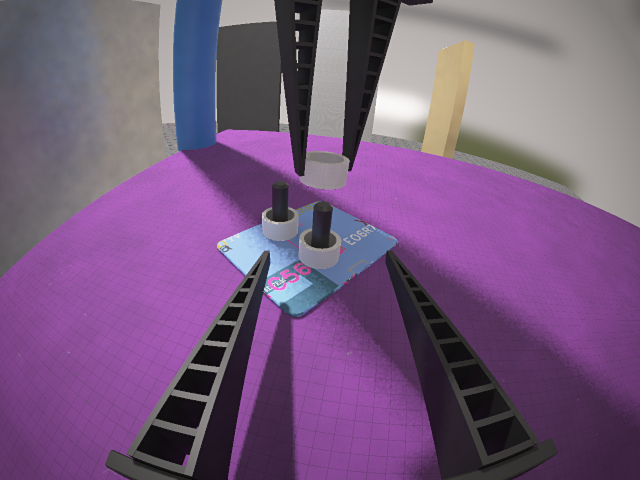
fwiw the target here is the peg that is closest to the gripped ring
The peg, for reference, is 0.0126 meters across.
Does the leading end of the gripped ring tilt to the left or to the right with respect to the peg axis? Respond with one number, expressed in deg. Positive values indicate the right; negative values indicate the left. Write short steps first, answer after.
Leading end at x=322, y=180
10 mm back along its center line: x=324, y=165
If it were straight, that would be at x=324, y=165
The difference has a component of 0.4 px to the right
At about 1.63 px/mm, that's 0.4 / 1.63 = 0.2 mm
Its top leans asin(0.2 / 10) = 1° that way, so its leading end points to the left
Answer: -1

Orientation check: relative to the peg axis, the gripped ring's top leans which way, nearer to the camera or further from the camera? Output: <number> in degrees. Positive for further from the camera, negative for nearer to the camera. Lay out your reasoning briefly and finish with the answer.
Leading end at x=322, y=180
10 mm back along its center line: x=324, y=165
If it were straight, that would be at x=324, y=165
The difference has a component of 0.1 px further from the camera
At about 0.51 px/mm, that's 0.1 / 0.51 = 0.2 mm
Its top leans asin(0.2 / 10) = 1° that way, so its leading end points nearer to the camera
Answer: 1
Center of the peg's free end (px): x=323, y=204
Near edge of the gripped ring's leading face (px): x=321, y=189
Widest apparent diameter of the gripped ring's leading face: 47 px
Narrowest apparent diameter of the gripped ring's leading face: 17 px
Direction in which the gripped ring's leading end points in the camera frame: [-0.10, 0.83, 0.55]
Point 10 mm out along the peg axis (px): x=324, y=189
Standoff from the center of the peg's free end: 14.7 mm
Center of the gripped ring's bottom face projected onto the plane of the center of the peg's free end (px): x=320, y=201
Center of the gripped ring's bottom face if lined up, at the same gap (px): x=325, y=183
